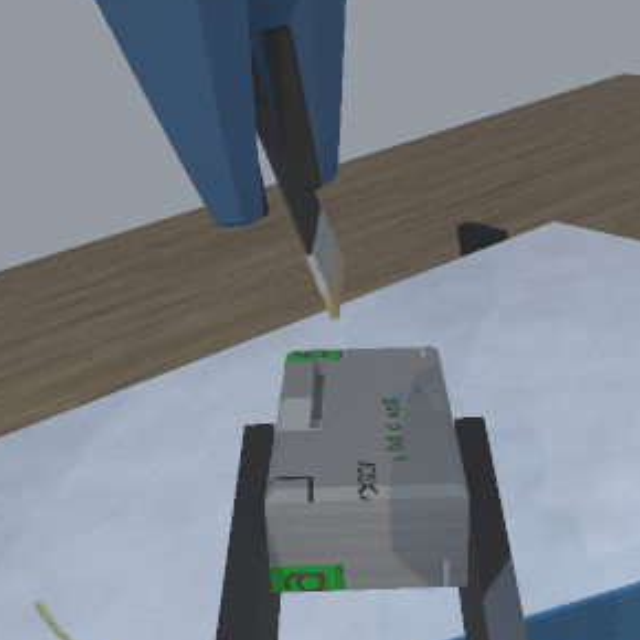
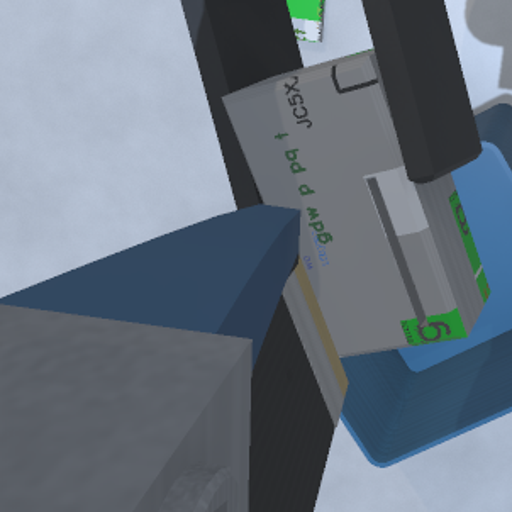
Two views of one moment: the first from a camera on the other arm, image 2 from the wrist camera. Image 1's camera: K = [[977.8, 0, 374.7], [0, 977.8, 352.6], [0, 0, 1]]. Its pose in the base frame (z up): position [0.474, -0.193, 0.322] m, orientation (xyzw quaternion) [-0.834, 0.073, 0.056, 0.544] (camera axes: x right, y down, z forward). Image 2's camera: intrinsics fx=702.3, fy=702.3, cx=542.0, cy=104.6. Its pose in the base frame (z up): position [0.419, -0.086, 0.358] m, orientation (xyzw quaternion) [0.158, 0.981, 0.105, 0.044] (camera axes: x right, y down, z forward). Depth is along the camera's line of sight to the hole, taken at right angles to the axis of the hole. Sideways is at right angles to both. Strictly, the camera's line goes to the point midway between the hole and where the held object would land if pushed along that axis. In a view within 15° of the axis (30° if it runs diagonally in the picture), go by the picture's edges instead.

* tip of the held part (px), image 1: (338, 288)
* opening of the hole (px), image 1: (318, 388)
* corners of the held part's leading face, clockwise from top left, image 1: (337, 264), (344, 261), (339, 318), (331, 320)
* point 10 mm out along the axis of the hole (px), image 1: (315, 332)
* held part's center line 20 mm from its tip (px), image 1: (289, 166)
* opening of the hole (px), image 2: (397, 255)
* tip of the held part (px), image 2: (313, 302)
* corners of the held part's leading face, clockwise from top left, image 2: (275, 217), (284, 214), (348, 382), (340, 384)
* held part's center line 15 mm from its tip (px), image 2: (288, 361)
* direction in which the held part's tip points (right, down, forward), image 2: [-0.12, -0.19, 0.97]
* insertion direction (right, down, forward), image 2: [0.19, -0.26, 0.95]
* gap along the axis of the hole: 18 mm
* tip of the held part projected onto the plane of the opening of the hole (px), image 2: (369, 243)
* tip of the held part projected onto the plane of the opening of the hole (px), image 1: (342, 395)
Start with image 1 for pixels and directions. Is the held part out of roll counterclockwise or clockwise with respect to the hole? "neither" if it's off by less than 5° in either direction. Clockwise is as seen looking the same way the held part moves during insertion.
neither
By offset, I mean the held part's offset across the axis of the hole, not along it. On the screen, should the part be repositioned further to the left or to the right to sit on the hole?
It should be repositioned further to the left.
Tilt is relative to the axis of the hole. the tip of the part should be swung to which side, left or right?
left
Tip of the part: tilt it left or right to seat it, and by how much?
Left by 19°
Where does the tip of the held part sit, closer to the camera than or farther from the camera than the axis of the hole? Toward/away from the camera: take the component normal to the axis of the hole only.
closer
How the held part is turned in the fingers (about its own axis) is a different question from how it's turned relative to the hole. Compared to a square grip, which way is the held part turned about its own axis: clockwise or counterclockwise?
counterclockwise
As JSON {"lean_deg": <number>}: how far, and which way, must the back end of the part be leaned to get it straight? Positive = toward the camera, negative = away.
{"lean_deg": 2}
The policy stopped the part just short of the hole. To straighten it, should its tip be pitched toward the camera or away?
Its tip should be pitched away from the camera.
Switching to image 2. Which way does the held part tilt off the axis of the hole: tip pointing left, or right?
left
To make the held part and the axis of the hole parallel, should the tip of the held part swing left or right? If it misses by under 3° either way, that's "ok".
right
